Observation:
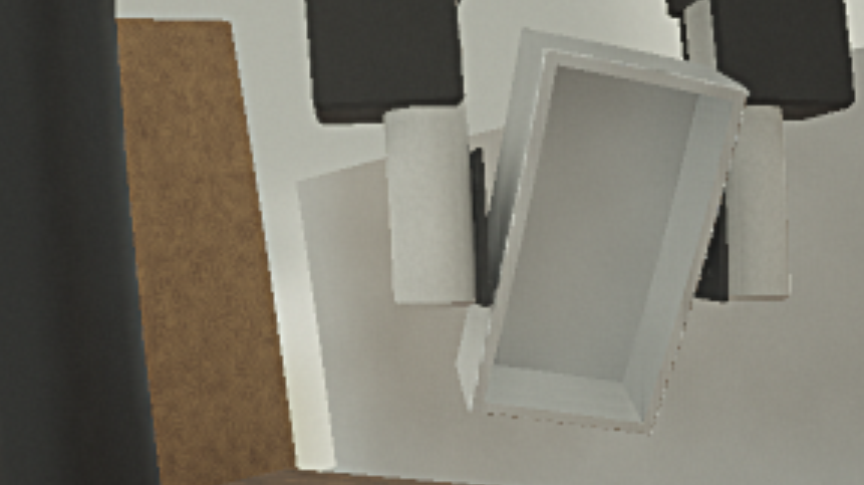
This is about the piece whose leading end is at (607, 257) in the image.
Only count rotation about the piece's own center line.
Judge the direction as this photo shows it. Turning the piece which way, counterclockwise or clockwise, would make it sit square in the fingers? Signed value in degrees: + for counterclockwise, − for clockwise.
+11
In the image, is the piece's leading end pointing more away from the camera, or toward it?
Toward
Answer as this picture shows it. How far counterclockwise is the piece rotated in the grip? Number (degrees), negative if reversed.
-11
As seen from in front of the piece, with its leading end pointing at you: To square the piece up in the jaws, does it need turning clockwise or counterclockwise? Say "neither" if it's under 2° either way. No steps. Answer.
Counterclockwise
